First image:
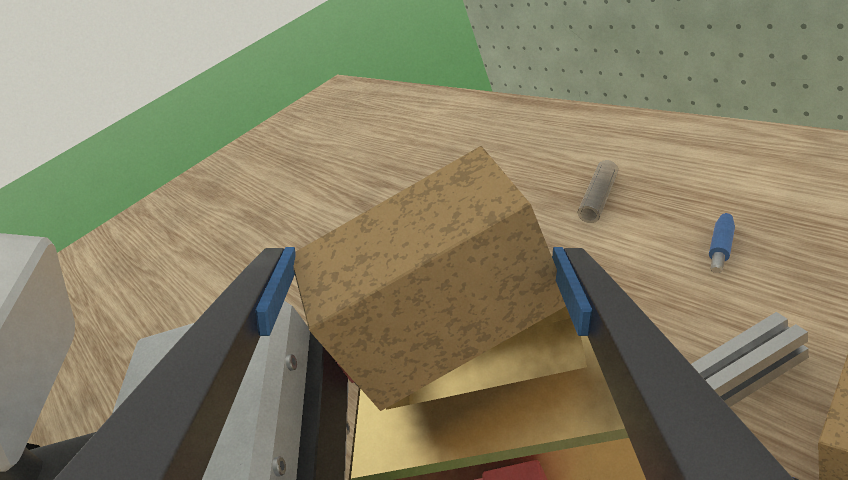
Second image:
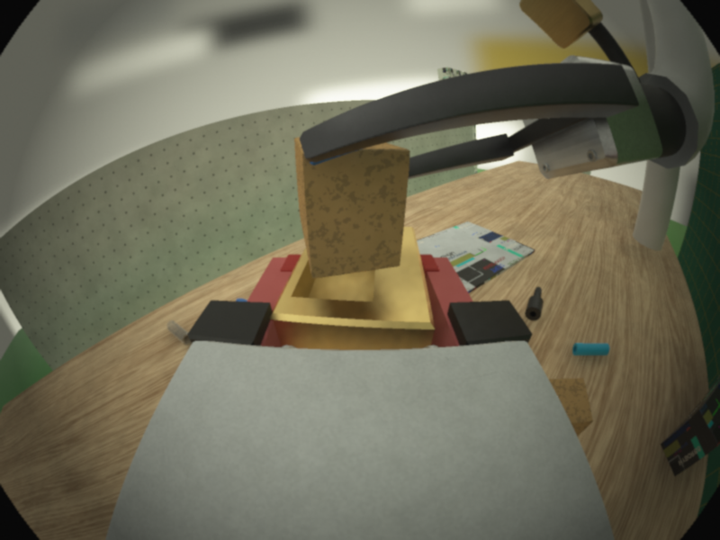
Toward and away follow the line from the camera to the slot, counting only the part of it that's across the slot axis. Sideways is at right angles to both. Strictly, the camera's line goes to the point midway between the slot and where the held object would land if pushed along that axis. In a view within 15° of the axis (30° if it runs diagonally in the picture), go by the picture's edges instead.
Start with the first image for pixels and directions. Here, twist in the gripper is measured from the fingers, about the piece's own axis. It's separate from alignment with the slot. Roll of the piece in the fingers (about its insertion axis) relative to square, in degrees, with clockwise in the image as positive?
-20°

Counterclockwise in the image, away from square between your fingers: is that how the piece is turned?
Yes

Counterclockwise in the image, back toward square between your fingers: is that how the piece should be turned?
No

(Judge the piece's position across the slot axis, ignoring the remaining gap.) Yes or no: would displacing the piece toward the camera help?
Yes

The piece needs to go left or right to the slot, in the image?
Right

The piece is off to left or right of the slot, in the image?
Left

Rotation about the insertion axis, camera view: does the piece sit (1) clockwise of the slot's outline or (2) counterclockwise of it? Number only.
2

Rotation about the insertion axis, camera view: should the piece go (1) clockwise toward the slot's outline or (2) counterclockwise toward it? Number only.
1
